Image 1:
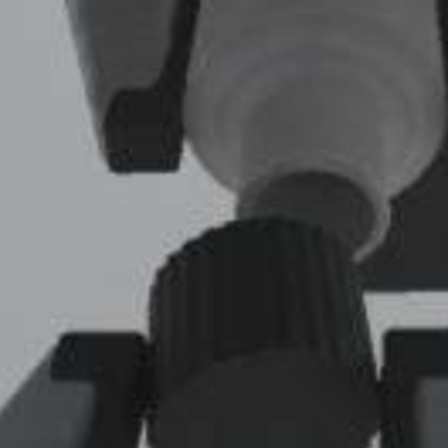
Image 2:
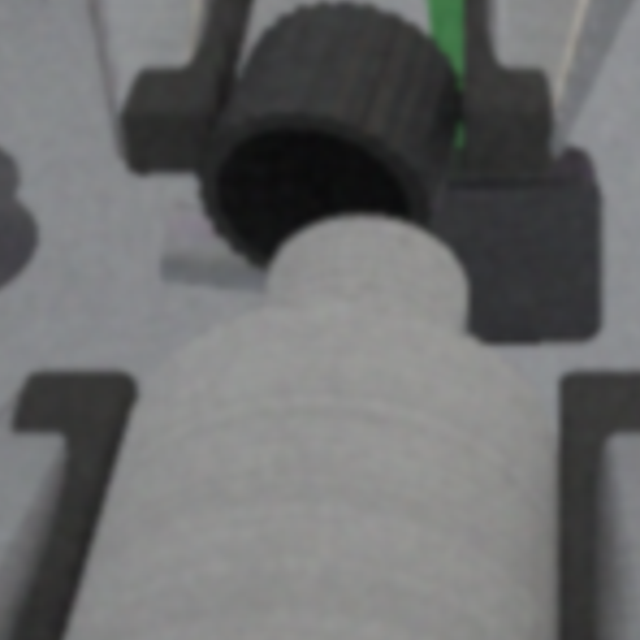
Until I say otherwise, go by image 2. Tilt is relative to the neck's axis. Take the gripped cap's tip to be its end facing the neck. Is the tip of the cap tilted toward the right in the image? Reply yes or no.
no
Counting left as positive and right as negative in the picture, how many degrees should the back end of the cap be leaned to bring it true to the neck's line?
7°
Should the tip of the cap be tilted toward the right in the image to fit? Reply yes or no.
yes
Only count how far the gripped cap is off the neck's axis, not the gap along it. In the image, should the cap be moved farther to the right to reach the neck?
Yes
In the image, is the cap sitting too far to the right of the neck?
No
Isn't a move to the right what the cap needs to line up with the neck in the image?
Yes
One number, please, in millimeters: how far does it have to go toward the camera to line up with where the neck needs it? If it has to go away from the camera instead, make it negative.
-0.8 mm
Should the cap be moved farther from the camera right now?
Yes
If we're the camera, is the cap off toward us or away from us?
toward us
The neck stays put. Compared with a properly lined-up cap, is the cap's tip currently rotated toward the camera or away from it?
The tip is rotated 3° away from the camera.
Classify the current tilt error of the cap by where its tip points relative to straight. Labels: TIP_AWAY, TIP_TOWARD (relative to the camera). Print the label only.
TIP_AWAY
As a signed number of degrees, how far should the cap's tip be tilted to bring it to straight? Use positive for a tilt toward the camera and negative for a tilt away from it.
+3°
